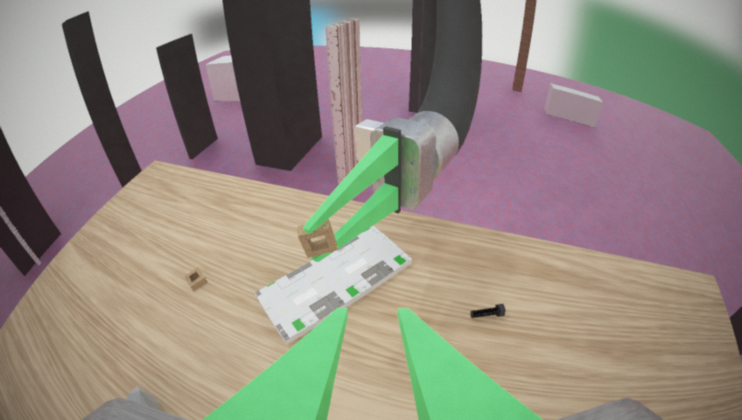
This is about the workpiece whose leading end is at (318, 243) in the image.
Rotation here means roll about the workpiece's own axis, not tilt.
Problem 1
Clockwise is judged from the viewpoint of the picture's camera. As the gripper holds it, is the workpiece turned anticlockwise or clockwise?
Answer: Anticlockwise
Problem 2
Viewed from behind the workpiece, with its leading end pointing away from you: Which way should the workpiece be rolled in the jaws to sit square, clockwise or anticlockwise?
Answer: Anticlockwise
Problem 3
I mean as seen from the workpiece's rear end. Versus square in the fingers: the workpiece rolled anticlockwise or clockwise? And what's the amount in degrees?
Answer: 7 degrees clockwise
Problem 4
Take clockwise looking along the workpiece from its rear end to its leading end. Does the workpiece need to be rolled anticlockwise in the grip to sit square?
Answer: Yes
